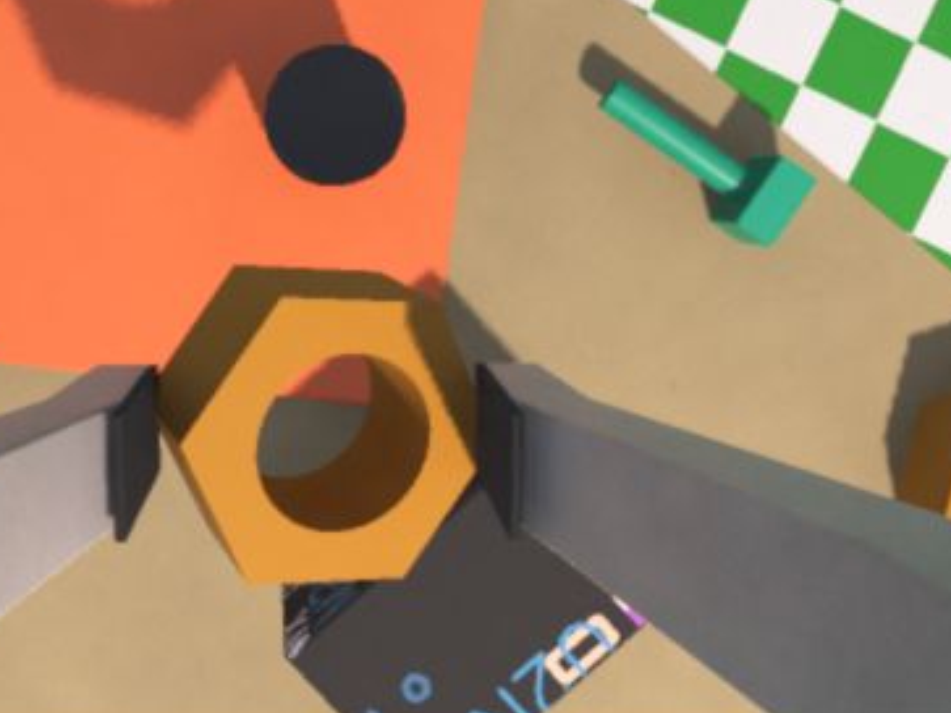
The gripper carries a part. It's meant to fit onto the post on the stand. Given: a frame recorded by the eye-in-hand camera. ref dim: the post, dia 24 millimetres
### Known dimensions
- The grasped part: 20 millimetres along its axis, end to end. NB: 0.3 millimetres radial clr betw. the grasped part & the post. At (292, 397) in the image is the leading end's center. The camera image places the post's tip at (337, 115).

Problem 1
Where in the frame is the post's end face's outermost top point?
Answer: (337, 47)
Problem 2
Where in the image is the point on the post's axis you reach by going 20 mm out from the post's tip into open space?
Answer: (344, 109)
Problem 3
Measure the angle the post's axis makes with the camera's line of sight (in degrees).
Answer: 4°
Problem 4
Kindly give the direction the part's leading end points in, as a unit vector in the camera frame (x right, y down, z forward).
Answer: [-0.36, -0.23, 0.90]
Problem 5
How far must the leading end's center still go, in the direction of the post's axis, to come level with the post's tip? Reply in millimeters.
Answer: Unclear from nearly end-on: roughly 15 to 37 mm. A look from the side would help.
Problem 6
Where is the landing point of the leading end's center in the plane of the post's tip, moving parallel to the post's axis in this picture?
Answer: (289, 366)
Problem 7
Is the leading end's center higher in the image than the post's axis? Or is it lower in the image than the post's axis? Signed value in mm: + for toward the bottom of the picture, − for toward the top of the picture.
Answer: 41.6
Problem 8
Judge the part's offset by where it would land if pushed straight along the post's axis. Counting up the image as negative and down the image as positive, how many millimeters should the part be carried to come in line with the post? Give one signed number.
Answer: -41.6 mm
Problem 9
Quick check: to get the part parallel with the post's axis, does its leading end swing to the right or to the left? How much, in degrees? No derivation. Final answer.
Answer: right, 19°
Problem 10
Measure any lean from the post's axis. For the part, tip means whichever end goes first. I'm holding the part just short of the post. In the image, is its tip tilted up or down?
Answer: Up
